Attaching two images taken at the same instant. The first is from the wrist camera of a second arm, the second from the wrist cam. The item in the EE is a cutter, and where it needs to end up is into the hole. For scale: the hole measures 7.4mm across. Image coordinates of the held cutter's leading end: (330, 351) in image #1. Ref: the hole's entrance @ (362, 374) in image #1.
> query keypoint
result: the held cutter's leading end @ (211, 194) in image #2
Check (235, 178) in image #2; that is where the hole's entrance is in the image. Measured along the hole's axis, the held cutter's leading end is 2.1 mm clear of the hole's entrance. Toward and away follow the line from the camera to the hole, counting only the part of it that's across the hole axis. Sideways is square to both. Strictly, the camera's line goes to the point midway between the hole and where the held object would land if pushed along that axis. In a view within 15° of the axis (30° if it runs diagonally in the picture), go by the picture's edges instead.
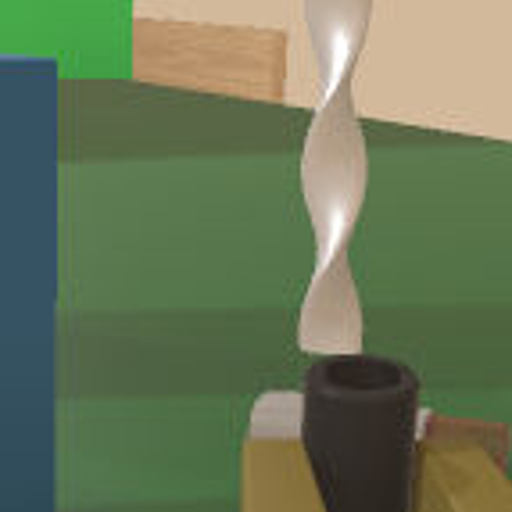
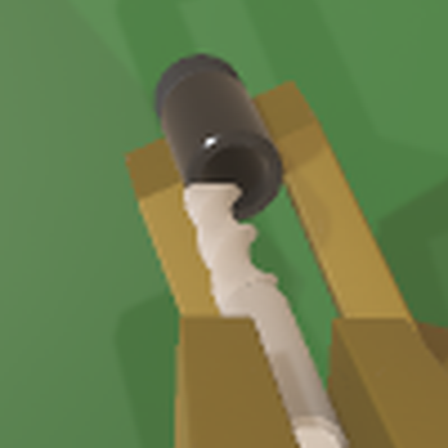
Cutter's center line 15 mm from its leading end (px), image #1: (333, 182)
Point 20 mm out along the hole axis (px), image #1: (376, 155)
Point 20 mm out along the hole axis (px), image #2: (273, 263)
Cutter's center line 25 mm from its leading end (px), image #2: (238, 269)
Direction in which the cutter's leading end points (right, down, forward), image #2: [-0.02, -0.36, 0.93]
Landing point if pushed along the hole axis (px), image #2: (207, 186)
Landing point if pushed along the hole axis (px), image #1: (328, 372)

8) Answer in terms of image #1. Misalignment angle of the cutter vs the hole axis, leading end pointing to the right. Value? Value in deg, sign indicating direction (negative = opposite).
+2.0

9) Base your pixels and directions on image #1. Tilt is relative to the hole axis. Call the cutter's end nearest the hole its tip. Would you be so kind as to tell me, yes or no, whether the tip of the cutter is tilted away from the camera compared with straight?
No

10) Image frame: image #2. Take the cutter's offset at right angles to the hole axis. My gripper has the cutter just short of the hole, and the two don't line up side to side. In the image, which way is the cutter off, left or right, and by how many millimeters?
Left, 3.0 mm
